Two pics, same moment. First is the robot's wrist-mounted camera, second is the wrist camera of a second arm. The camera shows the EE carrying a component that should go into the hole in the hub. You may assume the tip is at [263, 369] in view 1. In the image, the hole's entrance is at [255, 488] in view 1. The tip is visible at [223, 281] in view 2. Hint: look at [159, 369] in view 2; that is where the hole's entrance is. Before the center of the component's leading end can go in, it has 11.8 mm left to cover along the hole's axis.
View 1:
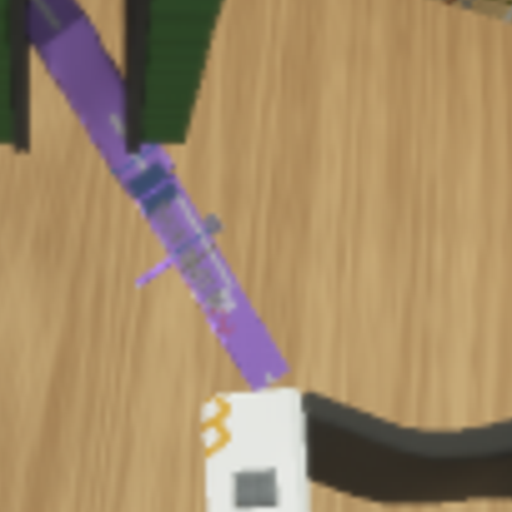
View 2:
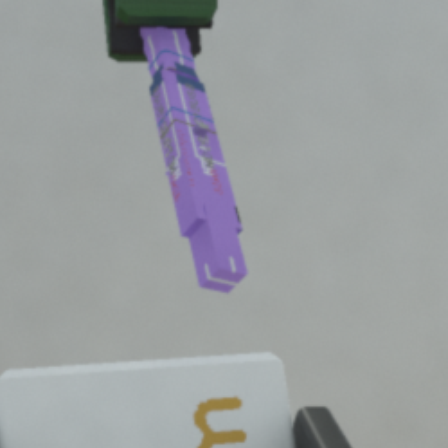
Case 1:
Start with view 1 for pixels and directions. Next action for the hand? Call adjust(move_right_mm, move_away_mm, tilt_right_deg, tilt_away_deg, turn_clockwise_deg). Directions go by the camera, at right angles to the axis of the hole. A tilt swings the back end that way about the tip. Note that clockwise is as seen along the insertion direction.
adjust(-2.8, -10.4, 15, 1, 25)

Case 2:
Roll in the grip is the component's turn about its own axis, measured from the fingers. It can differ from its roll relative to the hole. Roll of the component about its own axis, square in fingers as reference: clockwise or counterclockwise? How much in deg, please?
Can't tell exactly from this view: somewhere between 10° counterclockwise and 40° counterclockwise. I'd look again from closer, or from another side.

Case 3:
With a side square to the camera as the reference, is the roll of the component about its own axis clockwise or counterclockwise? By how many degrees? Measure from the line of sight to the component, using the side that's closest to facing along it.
Hard to tell from this view: somewhere between 22° clockwise and 14° counterclockwise. I'd look again from closer, or from another side.

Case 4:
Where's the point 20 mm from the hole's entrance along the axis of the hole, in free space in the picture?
[244, 404]

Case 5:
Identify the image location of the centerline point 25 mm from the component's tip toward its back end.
[195, 256]

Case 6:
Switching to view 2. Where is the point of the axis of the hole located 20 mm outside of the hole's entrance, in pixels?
[145, 238]

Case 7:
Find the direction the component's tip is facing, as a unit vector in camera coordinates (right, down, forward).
[0.16, 0.81, -0.56]

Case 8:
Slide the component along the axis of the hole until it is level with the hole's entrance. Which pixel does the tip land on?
[234, 360]

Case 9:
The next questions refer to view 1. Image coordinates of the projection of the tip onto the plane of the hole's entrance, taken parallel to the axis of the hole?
[268, 420]

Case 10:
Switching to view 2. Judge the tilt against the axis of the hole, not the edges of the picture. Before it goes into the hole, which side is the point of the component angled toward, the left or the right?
It's angled toward the right.

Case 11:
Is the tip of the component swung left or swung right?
It's swung right.
